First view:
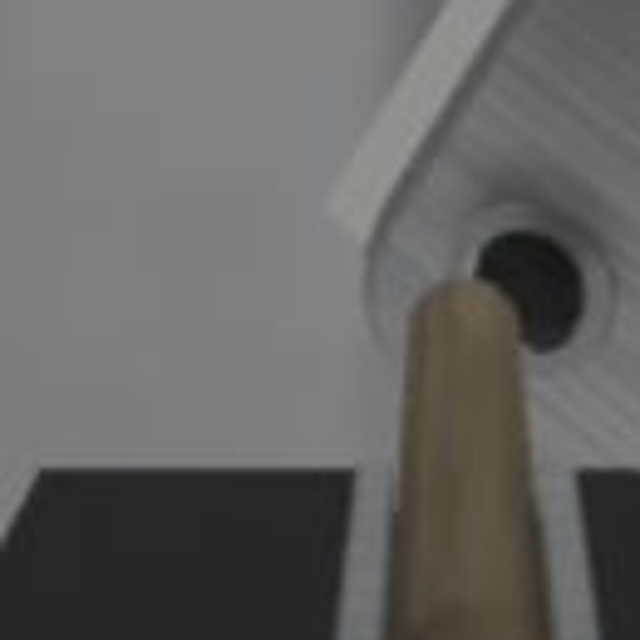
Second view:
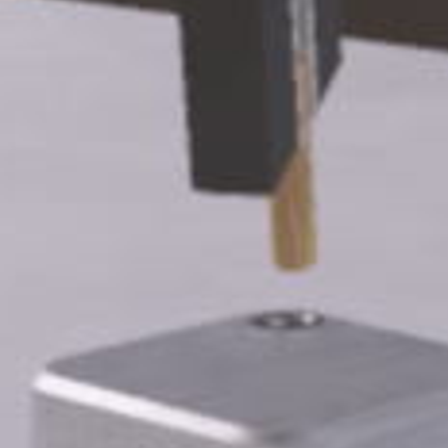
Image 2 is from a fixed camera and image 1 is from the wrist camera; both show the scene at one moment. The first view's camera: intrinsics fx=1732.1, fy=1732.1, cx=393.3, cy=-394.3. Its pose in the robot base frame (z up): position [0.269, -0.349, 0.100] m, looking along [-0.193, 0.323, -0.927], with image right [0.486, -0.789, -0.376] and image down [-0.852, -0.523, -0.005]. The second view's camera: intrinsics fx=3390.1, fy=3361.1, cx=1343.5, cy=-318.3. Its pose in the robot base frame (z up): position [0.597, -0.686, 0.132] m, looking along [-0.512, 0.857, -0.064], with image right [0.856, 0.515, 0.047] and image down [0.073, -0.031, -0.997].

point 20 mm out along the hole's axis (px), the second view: (290, 187)
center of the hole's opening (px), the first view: (526, 289)

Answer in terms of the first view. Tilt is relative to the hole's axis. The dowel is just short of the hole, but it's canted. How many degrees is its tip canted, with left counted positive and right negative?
+20°

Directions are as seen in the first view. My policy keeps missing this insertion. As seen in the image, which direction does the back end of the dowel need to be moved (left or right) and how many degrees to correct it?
Left, 20 degrees
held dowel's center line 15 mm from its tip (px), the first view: (465, 453)
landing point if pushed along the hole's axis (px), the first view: (512, 276)
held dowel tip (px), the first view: (463, 331)
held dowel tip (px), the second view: (295, 261)
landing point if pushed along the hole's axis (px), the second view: (293, 319)
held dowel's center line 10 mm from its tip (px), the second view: (291, 203)
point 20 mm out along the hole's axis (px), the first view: (404, 433)

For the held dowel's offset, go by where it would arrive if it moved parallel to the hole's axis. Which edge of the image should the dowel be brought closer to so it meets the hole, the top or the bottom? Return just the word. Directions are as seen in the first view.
bottom

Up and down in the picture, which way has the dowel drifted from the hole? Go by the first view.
Up
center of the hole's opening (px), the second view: (287, 321)
